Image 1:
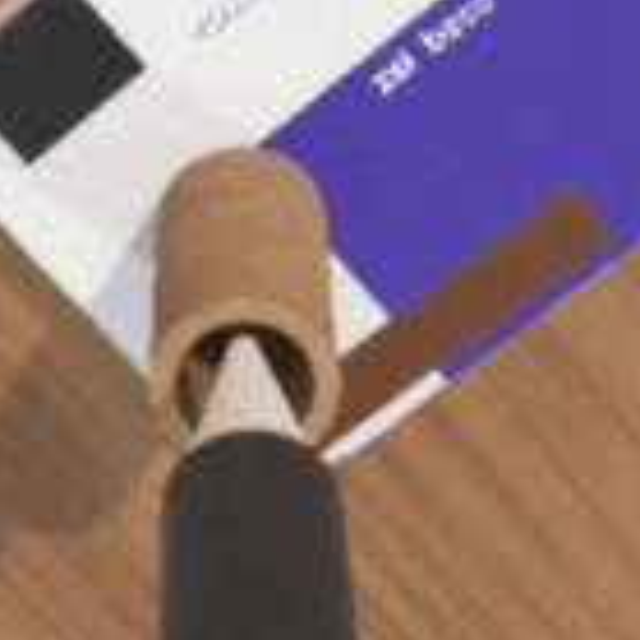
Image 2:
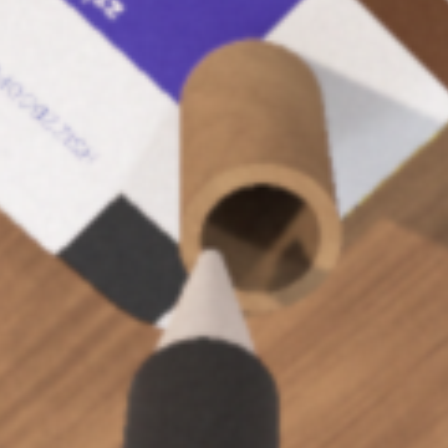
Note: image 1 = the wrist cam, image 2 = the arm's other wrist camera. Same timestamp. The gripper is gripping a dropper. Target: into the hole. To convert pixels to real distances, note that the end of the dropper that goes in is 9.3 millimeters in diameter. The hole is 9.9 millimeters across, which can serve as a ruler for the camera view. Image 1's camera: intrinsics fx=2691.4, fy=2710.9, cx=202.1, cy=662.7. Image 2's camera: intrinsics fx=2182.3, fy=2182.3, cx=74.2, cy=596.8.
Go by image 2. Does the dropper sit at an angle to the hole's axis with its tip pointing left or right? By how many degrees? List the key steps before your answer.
Tip at (210, 260)
20 mm back along its center line: (204, 382)
If it were straight, that would be at (214, 383)
The difference has a component of 9.5 px left
At about 13.72 px/mm, that's 9.5 / 13.72 = 0.7 mm
Its back end leans asin(0.7 / 20) = 2° that way, so its tip points right
Answer: Right, 2°

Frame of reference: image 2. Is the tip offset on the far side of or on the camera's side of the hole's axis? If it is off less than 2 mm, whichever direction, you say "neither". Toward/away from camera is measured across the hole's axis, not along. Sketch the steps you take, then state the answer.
Image 2: tip at (210, 260), hole at (260, 239)
Image 1: tip at (243, 349), hole at (244, 386)
Let g be the gap along the axis, d the offset away from image 2's camera, and s the offset to the right in image 2
s ≈ -4.1 mm
In image 2 it looks 1.3 mm out along the axis: 0.44 g + 0.9 d + 0.02 s = 1.3
In image 1 it looks 0.0 mm across the axis (right is positive): -1.0 d - 0.06 s = 0.0
Solving: g = 2.6 mm, d = 0.2 mm
Answer: neither

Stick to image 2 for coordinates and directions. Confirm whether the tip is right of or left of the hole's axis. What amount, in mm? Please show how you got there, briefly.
Tip at (210, 260), hole at (260, 239)
Gap along the axis ≈ 2.7 mm
Pushed straight in, it lands at (210, 245)
Its miss has a component of 50.5 px left
Scale that way ≈ 12.32 px/mm
Offset = 50.5 / 12.32 = 4.1 mm
Answer: Left, 4.1 mm
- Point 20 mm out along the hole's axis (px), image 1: (248, 533)
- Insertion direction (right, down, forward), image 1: [0.00, -0.54, 0.84]
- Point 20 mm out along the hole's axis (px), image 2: (268, 359)
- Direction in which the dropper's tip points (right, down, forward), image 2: [0.07, -0.57, 0.82]
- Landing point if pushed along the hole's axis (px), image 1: (243, 332)
